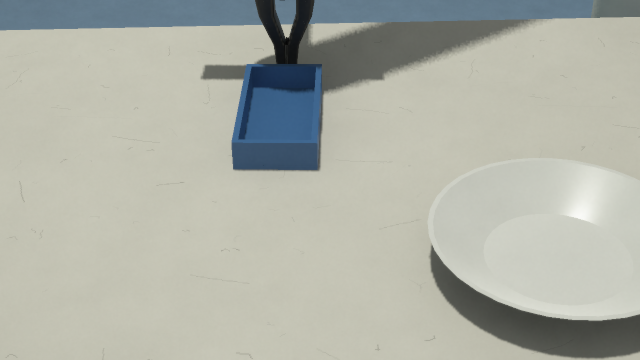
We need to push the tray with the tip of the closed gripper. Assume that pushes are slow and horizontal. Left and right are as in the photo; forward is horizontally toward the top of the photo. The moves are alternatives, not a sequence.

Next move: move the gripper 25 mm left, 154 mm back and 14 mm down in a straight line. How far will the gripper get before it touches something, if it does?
About 19 mm

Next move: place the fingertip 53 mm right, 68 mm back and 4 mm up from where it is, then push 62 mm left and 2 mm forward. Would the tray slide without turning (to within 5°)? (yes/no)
no

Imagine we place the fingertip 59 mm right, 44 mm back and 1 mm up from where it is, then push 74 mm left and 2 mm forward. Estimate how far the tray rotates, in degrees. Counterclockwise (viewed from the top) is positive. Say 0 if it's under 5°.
38

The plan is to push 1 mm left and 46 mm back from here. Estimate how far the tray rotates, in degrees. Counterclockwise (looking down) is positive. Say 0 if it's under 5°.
0

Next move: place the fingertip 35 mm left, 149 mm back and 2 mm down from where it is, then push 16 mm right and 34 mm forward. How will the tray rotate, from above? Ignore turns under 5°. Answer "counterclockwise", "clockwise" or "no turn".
no turn

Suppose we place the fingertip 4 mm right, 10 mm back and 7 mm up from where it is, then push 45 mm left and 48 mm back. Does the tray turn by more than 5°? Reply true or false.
true

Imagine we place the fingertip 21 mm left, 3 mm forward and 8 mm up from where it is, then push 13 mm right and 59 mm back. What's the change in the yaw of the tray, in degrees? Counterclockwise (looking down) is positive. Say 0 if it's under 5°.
0

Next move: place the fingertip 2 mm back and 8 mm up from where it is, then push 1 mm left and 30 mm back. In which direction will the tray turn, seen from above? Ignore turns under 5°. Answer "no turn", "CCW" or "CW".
no turn

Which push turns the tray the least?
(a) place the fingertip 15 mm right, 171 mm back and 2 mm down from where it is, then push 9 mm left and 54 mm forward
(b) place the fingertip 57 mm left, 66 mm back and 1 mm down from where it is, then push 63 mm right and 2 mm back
(a)
